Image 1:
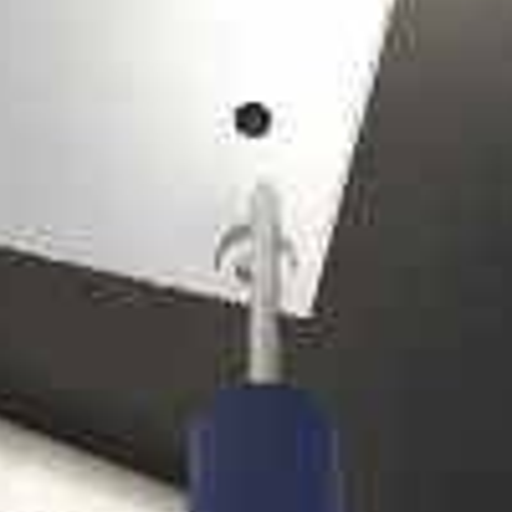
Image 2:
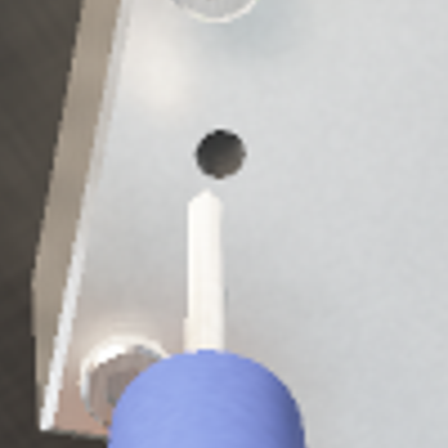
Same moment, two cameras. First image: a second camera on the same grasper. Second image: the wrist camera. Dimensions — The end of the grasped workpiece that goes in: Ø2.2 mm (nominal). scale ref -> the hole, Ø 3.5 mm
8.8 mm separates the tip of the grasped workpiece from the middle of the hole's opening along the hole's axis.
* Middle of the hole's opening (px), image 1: [253, 120]
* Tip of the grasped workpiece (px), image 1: [265, 177]
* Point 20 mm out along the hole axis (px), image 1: [225, 247]
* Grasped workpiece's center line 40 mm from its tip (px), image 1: [264, 488]
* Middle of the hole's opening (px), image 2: [220, 154]
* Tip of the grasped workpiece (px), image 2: [205, 193]
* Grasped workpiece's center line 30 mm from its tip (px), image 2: [206, 393]
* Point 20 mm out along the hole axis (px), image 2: [255, 258]
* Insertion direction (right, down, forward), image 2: [-0.11, -0.42, 0.90]
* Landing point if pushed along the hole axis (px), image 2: [193, 151]
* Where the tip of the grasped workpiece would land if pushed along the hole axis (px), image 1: [276, 124]

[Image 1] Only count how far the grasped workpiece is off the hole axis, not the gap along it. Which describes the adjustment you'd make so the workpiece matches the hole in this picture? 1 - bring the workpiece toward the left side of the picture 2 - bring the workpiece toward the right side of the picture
1

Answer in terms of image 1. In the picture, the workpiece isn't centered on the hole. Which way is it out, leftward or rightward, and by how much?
Rightward, 1.9 mm

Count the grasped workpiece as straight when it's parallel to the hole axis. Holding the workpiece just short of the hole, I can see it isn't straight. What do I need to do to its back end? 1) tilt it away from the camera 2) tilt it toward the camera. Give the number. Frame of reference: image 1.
1
